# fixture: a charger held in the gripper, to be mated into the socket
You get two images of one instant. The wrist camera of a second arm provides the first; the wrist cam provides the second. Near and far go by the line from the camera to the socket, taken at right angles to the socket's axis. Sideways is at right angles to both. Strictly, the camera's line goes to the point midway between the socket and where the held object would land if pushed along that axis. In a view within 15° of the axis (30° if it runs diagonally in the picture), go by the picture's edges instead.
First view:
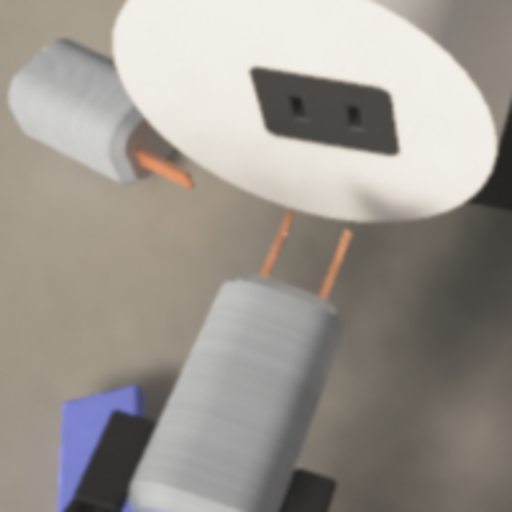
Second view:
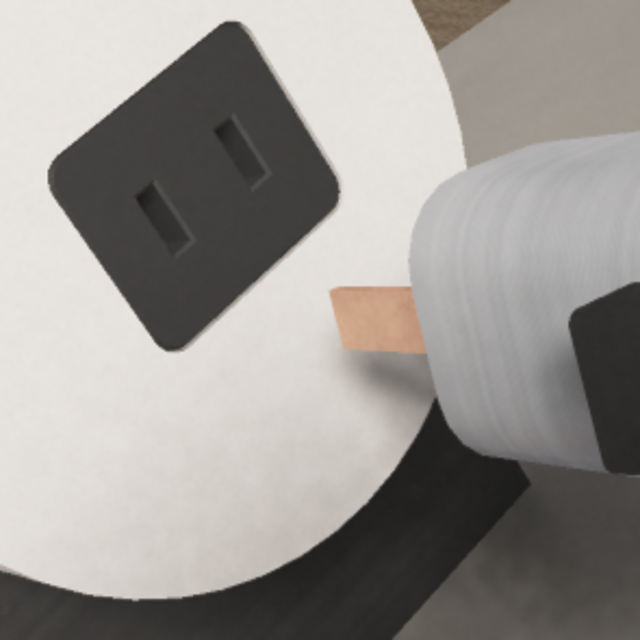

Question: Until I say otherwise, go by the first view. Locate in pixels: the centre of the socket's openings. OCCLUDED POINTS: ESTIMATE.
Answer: [326, 113]

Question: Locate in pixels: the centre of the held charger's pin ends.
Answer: [318, 226]

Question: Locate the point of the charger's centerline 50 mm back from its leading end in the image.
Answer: [218, 467]

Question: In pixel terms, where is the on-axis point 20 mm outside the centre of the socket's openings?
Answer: [291, 192]

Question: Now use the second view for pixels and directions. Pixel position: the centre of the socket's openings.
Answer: [204, 185]

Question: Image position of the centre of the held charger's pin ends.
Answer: [385, 297]

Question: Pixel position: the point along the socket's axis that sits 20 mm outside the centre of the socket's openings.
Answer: [308, 163]

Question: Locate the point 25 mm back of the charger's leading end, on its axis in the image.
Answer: [556, 299]

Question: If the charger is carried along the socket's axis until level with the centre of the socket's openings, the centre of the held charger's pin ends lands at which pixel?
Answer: [297, 304]

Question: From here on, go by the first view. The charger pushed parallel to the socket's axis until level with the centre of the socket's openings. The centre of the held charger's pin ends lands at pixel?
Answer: [343, 163]

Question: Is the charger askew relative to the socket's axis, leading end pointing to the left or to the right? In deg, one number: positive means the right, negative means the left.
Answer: 0

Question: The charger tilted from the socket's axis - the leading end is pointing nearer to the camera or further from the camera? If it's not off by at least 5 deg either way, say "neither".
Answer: neither

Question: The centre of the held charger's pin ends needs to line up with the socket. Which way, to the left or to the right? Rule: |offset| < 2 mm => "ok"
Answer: left

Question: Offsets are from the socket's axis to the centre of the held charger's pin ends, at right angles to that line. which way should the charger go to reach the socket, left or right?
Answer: left

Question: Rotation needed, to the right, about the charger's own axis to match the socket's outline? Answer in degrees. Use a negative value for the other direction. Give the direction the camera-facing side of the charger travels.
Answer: -19

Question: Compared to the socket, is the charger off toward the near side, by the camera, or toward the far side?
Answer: Toward the far side, 16 mm.

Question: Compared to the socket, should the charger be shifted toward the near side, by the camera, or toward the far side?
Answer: Toward the near side, 16 mm.
